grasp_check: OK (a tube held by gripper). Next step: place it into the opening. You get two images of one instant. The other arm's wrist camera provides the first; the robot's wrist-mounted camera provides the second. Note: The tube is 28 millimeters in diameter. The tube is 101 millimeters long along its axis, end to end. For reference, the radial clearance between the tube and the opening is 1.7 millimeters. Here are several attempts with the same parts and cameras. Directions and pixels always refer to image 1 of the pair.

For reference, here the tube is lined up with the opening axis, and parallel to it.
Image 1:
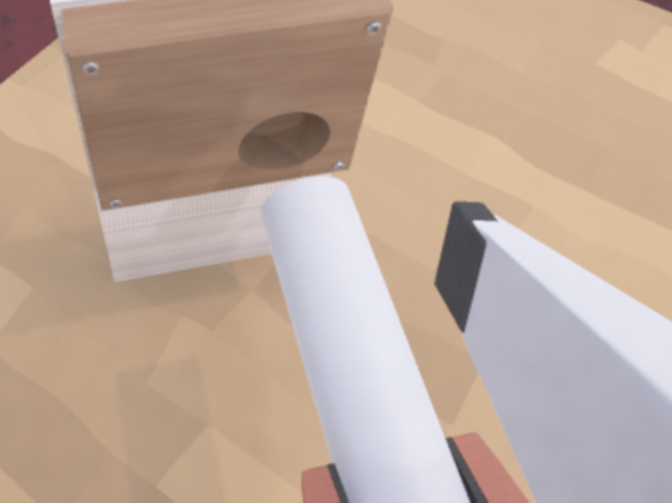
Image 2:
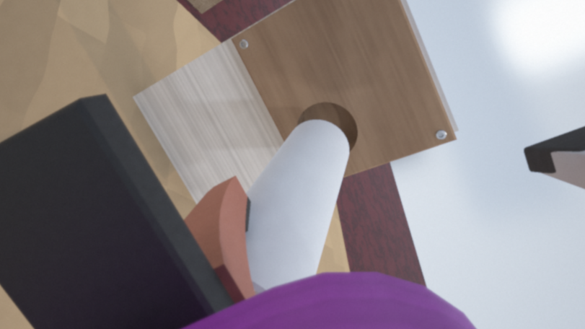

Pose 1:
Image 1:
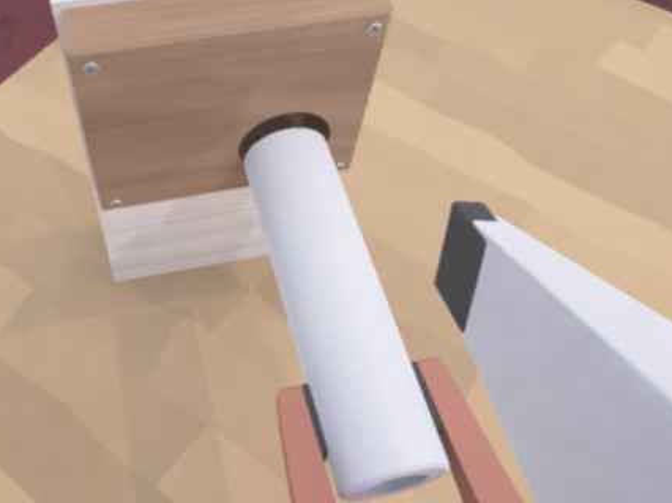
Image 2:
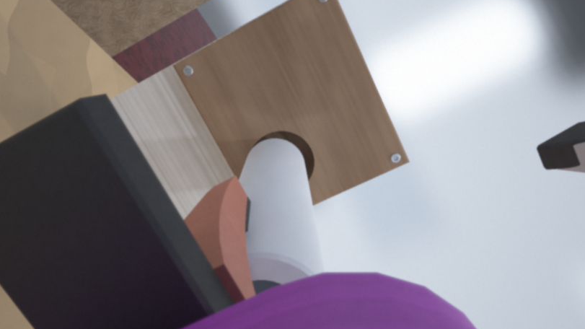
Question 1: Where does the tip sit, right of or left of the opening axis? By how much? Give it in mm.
left, 1 mm
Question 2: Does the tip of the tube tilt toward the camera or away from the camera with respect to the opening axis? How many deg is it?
0°
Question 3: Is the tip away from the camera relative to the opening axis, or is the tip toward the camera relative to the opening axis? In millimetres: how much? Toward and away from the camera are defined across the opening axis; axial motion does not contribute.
away, 3 mm

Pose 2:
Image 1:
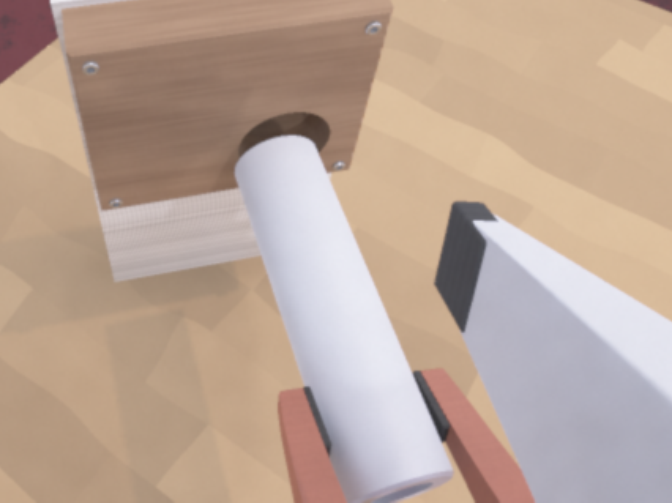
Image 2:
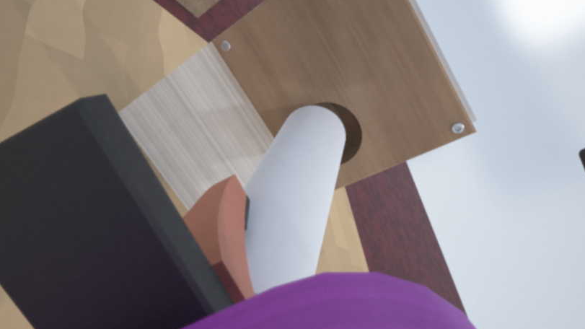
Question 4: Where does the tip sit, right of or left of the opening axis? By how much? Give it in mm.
left, 5 mm
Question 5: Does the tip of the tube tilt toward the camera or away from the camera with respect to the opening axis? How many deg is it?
toward, 2°
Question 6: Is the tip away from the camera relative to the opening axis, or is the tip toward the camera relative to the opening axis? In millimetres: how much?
away, 2 mm

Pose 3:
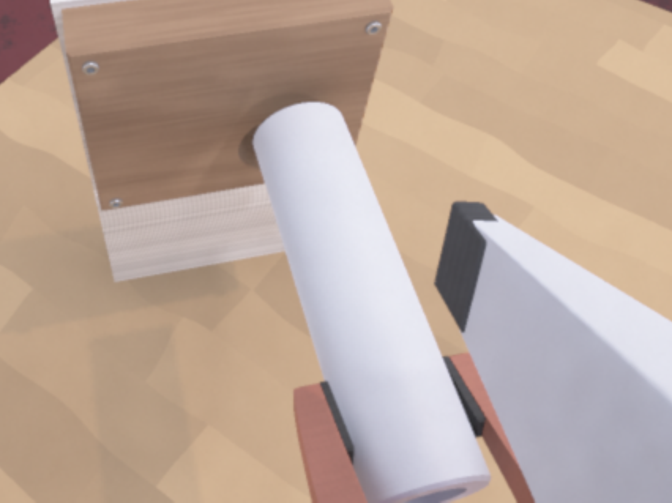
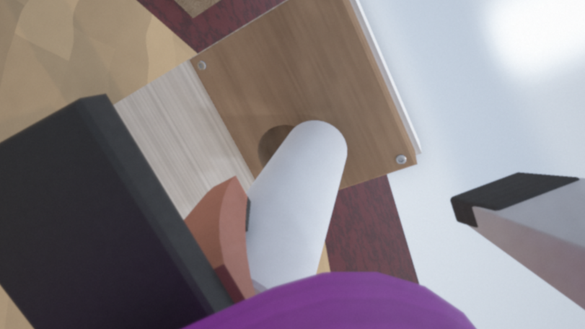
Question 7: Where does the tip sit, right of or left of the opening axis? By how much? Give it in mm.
right, 5 mm
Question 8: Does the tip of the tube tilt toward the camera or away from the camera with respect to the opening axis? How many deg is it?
0°
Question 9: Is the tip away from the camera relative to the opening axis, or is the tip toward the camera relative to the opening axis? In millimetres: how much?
toward, 17 mm

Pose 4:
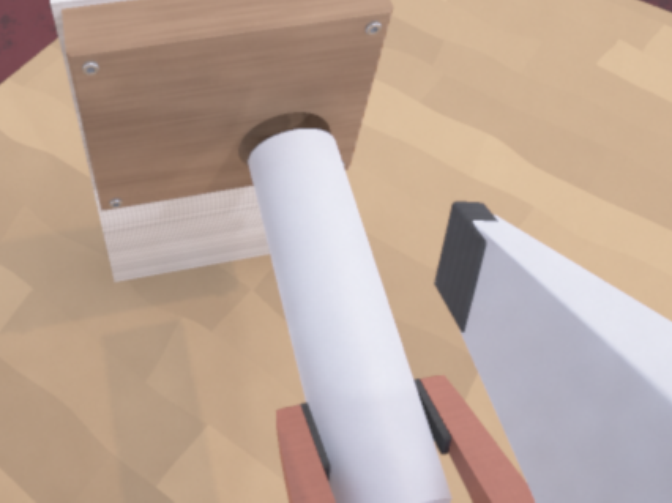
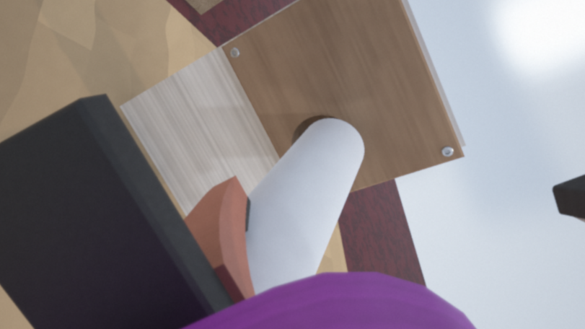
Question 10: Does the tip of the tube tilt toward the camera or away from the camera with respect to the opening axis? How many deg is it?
toward, 4°
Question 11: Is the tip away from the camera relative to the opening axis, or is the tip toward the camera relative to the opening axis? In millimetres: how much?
toward, 6 mm

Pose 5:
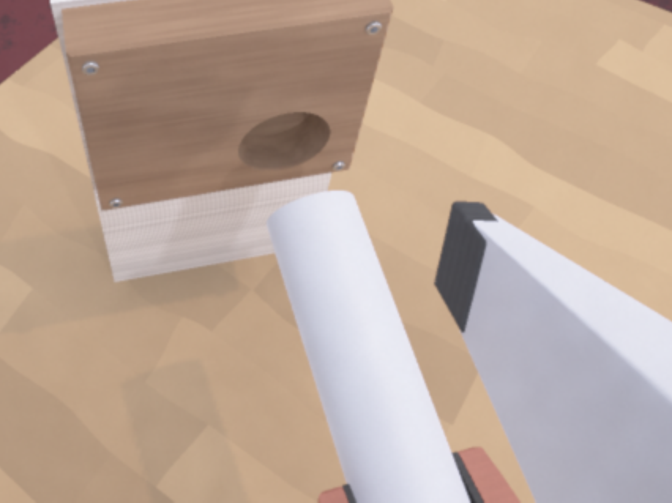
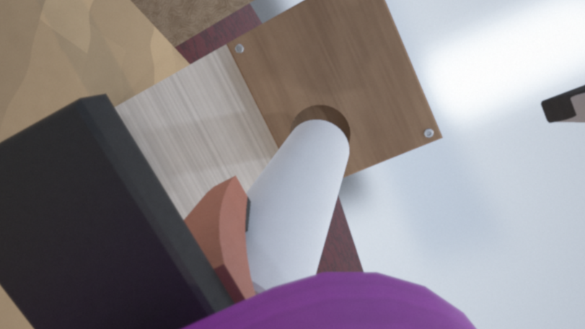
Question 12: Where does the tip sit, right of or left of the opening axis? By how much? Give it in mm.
right, 1 mm
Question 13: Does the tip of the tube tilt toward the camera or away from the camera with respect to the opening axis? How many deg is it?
toward, 10°
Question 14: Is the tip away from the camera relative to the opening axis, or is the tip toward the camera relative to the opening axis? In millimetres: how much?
0 mm
